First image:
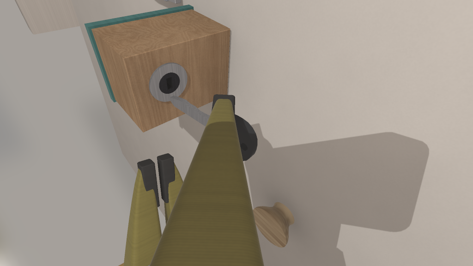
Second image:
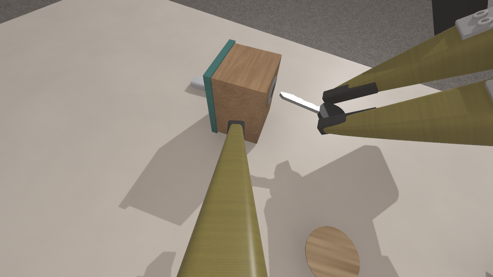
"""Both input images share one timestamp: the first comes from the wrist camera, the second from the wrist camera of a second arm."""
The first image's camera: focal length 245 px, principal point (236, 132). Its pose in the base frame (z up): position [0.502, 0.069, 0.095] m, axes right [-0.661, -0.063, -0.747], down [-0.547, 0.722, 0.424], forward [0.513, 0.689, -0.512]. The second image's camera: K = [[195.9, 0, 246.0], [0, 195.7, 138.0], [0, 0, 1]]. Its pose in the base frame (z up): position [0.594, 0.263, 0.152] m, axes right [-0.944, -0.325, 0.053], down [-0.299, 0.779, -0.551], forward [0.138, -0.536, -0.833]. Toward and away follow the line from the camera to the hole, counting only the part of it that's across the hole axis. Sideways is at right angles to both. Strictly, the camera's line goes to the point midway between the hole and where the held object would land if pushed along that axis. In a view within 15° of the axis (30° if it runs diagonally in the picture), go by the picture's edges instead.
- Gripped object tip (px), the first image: (171, 97)
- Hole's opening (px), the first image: (169, 83)
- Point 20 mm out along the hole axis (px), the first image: (190, 101)
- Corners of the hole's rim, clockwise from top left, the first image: (166, 78), (171, 76), (173, 87), (167, 89)
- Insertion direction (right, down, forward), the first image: [-0.66, -0.55, 0.51]
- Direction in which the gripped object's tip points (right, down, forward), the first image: [-0.77, -0.48, 0.42]
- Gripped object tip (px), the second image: (280, 93)
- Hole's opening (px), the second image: (272, 90)
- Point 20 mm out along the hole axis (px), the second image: (297, 97)
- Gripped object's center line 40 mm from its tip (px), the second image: (328, 113)
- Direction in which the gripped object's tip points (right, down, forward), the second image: [-0.92, -0.39, 0.01]
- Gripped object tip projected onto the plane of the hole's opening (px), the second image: (272, 91)
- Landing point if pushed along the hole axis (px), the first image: (165, 92)
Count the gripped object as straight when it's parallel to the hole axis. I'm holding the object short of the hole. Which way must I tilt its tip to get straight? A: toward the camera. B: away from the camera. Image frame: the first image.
B
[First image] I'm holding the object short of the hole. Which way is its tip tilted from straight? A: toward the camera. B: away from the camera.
A
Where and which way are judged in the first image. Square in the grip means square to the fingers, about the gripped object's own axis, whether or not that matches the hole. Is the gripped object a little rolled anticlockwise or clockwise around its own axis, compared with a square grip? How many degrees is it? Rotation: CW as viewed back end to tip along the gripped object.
Clockwise, 3.4 degrees
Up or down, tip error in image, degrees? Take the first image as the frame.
Down 7.5°
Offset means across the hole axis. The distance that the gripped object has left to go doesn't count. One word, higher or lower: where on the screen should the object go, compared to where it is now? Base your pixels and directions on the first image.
higher
